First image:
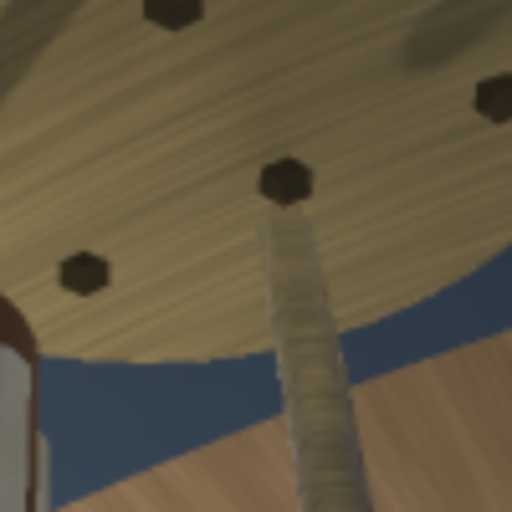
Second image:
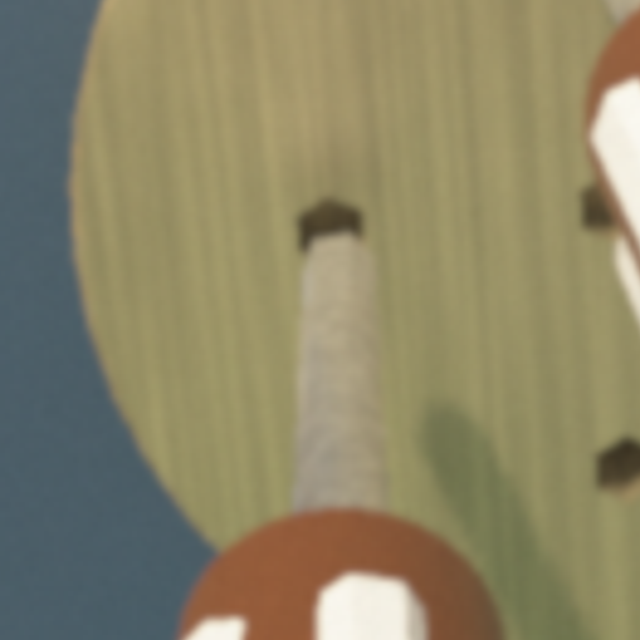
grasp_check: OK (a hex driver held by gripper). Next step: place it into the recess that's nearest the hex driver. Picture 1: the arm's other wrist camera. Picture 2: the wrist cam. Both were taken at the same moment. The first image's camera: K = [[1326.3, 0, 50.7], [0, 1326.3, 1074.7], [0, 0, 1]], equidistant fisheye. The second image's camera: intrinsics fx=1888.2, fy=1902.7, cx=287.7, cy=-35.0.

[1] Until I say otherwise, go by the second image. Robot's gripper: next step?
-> Twist the hex driver 22 degrees anticlockwise, as seen from its rear end. Move the hex driver 0.001 m away from the viewer. Then slide it straight in.

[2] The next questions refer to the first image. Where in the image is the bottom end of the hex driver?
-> (283, 226)

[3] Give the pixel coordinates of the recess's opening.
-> (286, 181)

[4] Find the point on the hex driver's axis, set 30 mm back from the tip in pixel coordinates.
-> (324, 438)

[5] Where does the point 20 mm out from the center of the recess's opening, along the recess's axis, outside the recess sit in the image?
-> (316, 291)

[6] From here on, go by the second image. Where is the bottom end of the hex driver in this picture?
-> (339, 263)

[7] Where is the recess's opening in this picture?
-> (331, 232)

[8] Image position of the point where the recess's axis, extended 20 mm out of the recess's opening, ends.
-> (340, 356)

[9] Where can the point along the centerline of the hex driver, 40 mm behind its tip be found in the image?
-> (341, 579)

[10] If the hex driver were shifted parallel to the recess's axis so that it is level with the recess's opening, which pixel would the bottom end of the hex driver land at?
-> (335, 216)

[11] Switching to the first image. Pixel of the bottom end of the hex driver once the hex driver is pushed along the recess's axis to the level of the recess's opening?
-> (272, 183)
